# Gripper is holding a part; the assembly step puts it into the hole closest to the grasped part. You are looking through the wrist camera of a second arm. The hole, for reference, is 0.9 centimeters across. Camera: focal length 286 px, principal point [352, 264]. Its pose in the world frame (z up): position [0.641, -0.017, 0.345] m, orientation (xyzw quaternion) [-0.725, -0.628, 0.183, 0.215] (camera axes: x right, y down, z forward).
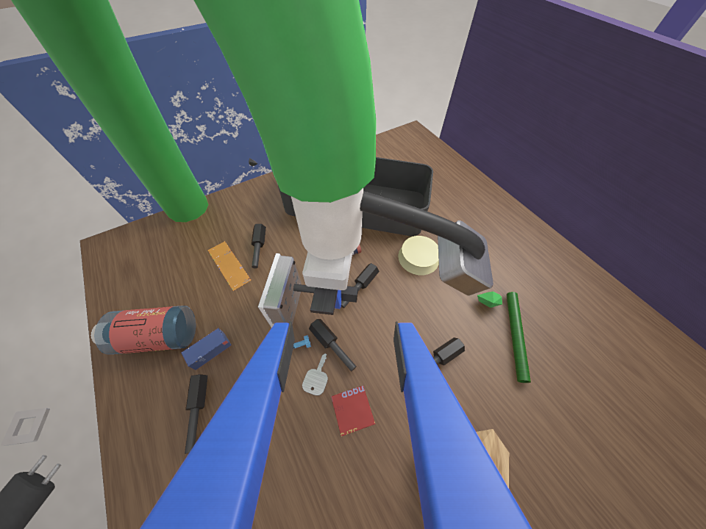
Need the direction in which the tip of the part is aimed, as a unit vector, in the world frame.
[-0.27, -0.96, 0.00]
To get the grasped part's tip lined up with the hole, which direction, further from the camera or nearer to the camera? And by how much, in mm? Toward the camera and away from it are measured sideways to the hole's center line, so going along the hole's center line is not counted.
Hard to tell from this view: somewhere between 13 mm nearer and 5 mm further. A closer look or another angle would help.
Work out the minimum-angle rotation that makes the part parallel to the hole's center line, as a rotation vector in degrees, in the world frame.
[0, 0, 0]
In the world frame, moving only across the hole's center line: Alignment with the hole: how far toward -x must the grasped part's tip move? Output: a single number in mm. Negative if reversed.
0
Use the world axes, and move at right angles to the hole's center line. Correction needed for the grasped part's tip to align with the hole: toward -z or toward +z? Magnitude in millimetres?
Hard to tell from this view: somewhere between 2 mm -z and 8 mm +z. I'd look again from closer, or from another side.
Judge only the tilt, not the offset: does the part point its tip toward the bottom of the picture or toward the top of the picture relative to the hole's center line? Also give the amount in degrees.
0°
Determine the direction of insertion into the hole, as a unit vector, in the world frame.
[-0.27, -0.96, 0.00]
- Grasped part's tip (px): [294, 287]
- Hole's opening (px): [290, 286]
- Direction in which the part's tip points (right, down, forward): [-0.99, -0.11, 0.06]
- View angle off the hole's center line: 74°
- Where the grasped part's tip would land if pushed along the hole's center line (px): [290, 286]
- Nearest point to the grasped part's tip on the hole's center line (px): [294, 287]
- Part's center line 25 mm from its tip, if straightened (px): [315, 289]
